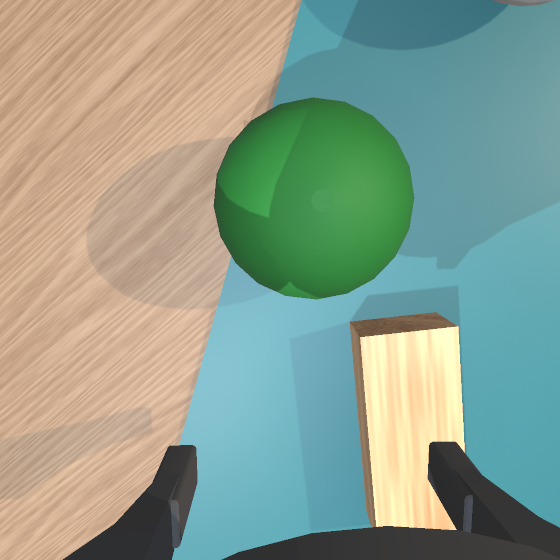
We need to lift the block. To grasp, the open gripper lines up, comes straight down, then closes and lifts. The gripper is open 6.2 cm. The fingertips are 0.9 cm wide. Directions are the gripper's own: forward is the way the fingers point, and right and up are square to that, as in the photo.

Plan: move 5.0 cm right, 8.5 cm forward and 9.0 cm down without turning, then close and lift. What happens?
The fingers miss it, and close on air.

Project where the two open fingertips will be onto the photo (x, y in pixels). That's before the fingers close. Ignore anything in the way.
[335, 538] and [463, 536]

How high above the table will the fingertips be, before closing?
0.7 cm

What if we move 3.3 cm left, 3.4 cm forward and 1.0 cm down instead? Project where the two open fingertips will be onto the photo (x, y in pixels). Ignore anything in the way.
[117, 439] and [297, 436]

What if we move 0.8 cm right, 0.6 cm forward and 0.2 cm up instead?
[227, 444] and [448, 441]
